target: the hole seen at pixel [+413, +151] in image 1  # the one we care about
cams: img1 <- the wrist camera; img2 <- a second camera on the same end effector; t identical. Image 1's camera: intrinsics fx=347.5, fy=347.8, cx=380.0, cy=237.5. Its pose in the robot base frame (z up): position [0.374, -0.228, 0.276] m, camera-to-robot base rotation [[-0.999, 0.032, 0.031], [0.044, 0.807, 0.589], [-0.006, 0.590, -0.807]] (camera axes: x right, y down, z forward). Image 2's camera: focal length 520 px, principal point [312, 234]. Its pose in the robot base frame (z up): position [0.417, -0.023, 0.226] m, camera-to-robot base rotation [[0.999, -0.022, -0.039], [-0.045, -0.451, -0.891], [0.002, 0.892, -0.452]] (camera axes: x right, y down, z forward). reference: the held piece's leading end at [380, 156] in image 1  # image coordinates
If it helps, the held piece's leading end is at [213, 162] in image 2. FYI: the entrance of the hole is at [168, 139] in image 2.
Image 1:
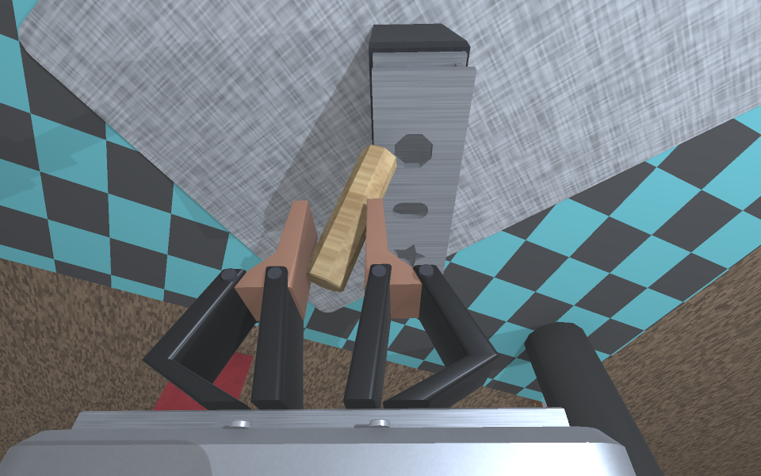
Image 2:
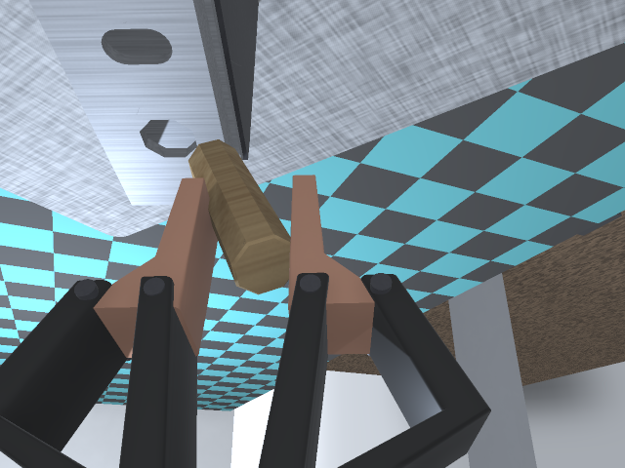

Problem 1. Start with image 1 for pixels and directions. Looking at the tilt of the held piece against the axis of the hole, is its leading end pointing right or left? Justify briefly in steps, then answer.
Leading end at [380, 156]
50 mm back along its center line: [336, 253]
If it were straight, that would be at [379, 231]
The difference has a component of 50.4 px left
At about 2.64 px/mm, that's 50.4 / 2.64 = 19.1 mm
Its back end leans asin(19.1 / 50) = 22° that way, so its leading end points right
So: right

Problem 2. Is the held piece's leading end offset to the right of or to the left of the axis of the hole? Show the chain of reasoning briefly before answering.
Leading end at [380, 156], hole at [413, 151]
Gap along the axis ≈ 8.6 mm
Pushed straight in, it lands at [380, 147]
Its miss has a component of 32.7 px left
Scale that way ≈ 2.11 px/mm
Offset = 32.7 / 2.11 = 15.5 mm
So: left

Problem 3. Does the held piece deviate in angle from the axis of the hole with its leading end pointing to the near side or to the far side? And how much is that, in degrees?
near side, 22°

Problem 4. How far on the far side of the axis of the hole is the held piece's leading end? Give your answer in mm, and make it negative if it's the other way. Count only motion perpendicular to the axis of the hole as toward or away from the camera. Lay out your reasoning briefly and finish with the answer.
Image 1: leading end at [380, 156], hole at [413, 151]
Image 2: leading end at [213, 162], hole at [168, 139]
Let g be the gap along the axis, d the offset away from image 1's camera, and s the offset to the right in image 1
s ≈ -15.5 mm
In image 1 it looks -0.1 mm out along the axis: 0.5 g + 0.86 d + 0.08 s = -0.1
In image 2 it looks 3.9 mm out along the axis: 0.74 g - 0.61 d + 0.3 s = 3.9
Solving: g = 8.5 mm, d = -3.6 mm
So: -3.6
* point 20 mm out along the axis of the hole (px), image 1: [416, 175]
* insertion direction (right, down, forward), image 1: [0.00, -0.69, 0.72]
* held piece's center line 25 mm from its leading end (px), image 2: [230, 195]
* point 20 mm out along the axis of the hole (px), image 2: [159, 184]
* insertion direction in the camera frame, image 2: [0.00, -0.83, 0.56]
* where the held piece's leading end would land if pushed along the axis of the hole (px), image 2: [216, 144]

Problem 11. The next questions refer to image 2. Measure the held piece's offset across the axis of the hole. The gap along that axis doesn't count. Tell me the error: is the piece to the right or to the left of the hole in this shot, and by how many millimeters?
To the right, 15.7 millimeters

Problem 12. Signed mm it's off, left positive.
-15.7 mm
